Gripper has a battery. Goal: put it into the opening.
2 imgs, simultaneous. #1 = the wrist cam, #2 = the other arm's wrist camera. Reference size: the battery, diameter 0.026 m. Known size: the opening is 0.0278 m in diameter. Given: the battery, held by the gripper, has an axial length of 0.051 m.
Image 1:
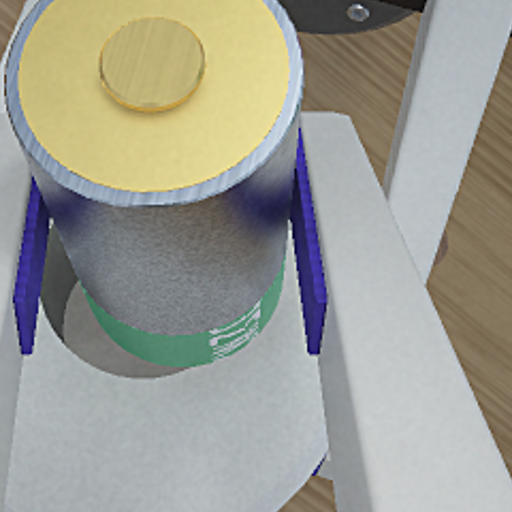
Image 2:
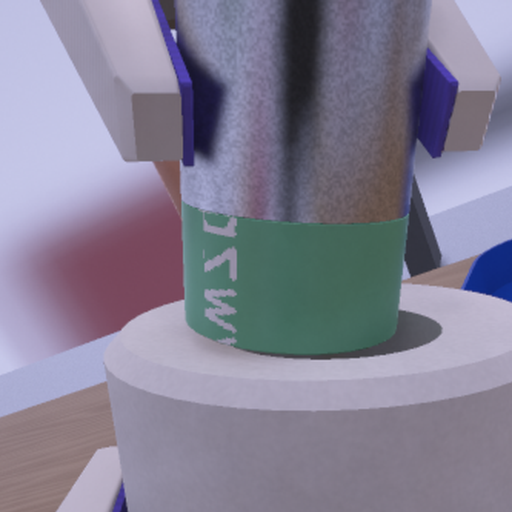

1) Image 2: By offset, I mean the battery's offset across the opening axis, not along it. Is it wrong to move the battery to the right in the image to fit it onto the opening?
No
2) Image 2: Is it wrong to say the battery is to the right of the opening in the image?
Yes
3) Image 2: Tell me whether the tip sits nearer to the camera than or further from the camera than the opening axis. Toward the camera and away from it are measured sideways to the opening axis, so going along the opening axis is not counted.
nearer
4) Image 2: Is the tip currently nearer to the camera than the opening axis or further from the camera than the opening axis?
nearer
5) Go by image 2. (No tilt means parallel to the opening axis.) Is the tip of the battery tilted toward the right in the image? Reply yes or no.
no
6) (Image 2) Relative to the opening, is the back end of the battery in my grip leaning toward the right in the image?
Yes
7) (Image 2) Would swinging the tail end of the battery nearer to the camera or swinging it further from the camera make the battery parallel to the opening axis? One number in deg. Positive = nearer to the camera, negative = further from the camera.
-3.6
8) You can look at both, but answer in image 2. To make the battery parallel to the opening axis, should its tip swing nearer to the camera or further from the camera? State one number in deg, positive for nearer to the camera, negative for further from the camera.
+3.6
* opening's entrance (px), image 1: [143, 270]
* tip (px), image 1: [183, 268]
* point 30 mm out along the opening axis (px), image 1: [136, 194]
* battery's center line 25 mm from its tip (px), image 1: [171, 188]
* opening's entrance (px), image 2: [332, 328]
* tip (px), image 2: [291, 321]
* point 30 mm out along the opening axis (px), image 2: [325, 58]
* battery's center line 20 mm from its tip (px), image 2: [298, 146]
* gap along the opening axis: 1.4 mm
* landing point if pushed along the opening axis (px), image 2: [292, 333]
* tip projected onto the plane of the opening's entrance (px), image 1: [183, 270]
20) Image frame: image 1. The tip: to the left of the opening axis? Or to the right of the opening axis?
right
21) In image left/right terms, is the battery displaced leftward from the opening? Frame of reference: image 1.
No
